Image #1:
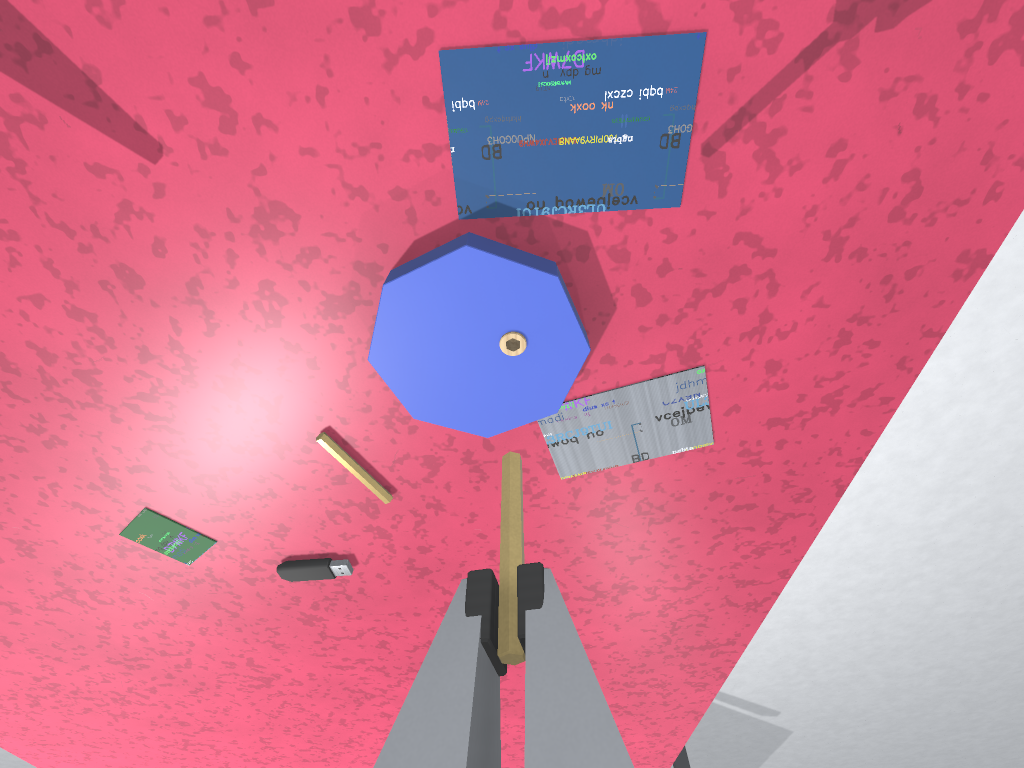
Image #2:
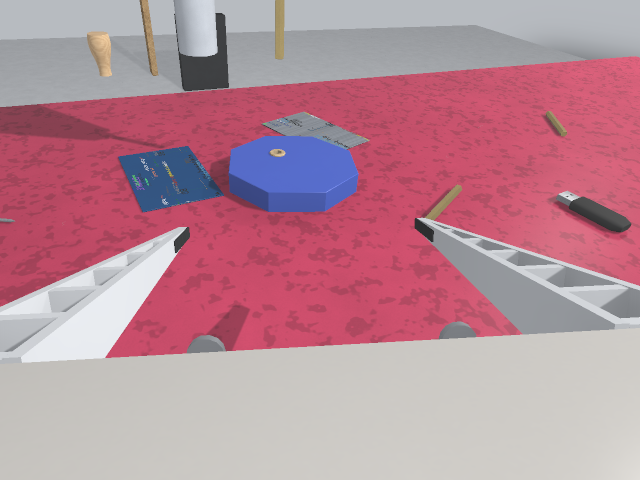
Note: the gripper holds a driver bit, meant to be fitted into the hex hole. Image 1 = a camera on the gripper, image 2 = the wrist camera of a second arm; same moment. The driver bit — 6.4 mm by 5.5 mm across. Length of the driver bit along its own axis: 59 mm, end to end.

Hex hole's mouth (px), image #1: (513,344)
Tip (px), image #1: (512,457)
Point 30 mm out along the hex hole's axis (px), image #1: (513,386)
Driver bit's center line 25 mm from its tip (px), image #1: (512,525)
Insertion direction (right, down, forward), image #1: [0.00, -0.59, 0.81]
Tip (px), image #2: (279,58)
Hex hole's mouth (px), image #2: (277,152)
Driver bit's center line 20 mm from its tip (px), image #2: (279,25)
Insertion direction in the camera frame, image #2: [-0.06, 0.81, 0.58]
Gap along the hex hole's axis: 66.7 mm
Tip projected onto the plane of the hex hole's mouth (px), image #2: (278,152)
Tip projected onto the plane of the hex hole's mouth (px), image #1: (512,345)
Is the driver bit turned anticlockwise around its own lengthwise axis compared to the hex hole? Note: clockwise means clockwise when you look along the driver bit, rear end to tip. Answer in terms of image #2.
Yes
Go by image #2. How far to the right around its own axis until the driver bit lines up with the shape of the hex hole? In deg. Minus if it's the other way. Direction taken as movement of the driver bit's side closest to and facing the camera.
-9.2
